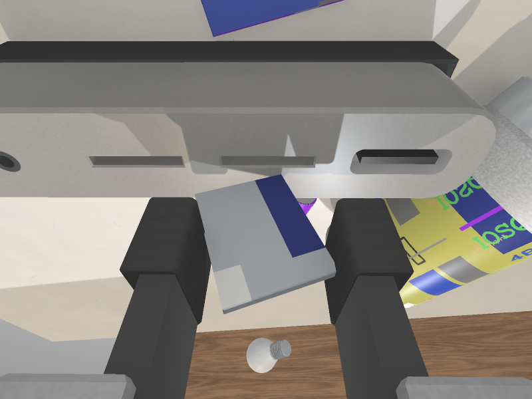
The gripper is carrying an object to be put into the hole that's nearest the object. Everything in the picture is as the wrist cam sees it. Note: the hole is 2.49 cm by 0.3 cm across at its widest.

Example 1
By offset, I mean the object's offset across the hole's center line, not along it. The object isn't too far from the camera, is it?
Yes, it is.

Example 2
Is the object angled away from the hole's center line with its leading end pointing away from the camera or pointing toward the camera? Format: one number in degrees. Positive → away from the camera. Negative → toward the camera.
1.6

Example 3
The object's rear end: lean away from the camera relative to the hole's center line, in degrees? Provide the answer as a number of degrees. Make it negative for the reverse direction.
-1.6

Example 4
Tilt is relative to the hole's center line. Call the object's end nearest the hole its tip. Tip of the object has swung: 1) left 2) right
1
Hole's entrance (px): (267, 162)
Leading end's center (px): (239, 186)
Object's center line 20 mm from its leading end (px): (263, 243)
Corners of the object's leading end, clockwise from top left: (194, 193), (280, 173), (280, 179), (195, 199)
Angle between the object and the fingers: 19.8 degrees
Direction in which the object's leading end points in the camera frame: [-0.33, -0.67, 0.66]
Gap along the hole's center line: 4.1 mm
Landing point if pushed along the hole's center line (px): (240, 176)
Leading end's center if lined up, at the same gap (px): (267, 172)
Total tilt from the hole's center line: 19.8 degrees
